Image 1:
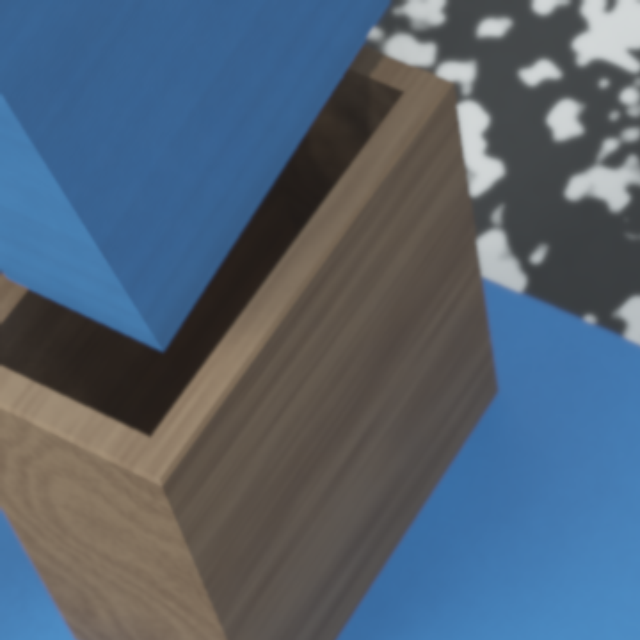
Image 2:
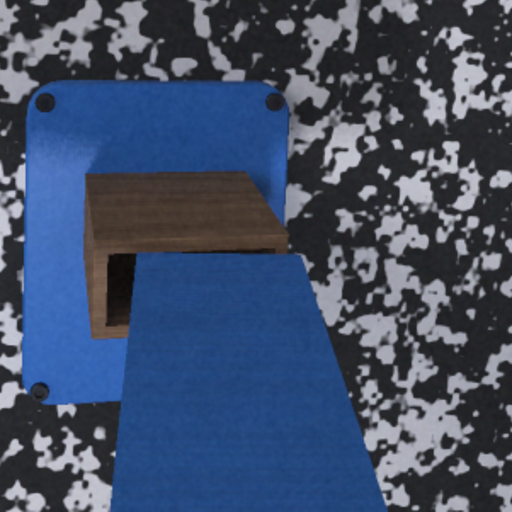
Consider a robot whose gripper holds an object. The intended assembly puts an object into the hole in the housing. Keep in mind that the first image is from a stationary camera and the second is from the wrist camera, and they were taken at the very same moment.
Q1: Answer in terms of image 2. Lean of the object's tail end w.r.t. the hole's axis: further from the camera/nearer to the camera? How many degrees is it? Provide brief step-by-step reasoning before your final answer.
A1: Tip at [218, 286]
50 mm back along its center line: [228, 387]
If it were straight, that would be at [260, 386]
The difference has a component of 10.8 px nearer to the camera
At about 4.5 px/mm, that's 10.8 / 4.5 = 2.4 mm
Its tail end leans asin(2.4 / 50) = 3° that way, so its tip points further from the camera
Answer: Nearer, 3°

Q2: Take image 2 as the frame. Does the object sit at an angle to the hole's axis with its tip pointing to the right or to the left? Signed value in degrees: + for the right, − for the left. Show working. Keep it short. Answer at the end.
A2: Tip at [218, 286]
50 mm back along its center line: [228, 387]
If it were straight, that would be at [260, 386]
The difference has a component of 30.1 px to the left
At about 4.98 px/mm, that's 30.1 / 4.98 = 6.0 mm
Its tail end leans asin(6.0 / 50) = 7° that way, so its tip points to the right
Answer: 7

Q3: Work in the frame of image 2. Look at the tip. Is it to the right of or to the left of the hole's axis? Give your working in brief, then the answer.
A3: Tip at [218, 286], hole at [191, 286]
Gap along the axis ≈ 4.8 mm
Pushed straight in, it lands at [215, 278]
Its miss has a component of 24.6 px to the right
Scale that way ≈ 3.91 px/mm
Offset = 24.6 / 3.91 = 6.3 mm
Answer: Right

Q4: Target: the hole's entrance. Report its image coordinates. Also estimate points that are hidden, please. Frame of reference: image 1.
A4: [197, 218]

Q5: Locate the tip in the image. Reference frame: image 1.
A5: [205, 133]

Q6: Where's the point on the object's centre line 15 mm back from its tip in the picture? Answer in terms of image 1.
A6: [160, 43]

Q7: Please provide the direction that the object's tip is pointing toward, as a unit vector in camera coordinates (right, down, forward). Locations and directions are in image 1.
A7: [0.11, 0.41, 0.91]

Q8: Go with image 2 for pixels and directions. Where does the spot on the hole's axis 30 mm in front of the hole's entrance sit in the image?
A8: [211, 340]

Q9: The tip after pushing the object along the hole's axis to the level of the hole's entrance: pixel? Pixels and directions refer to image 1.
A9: [214, 165]
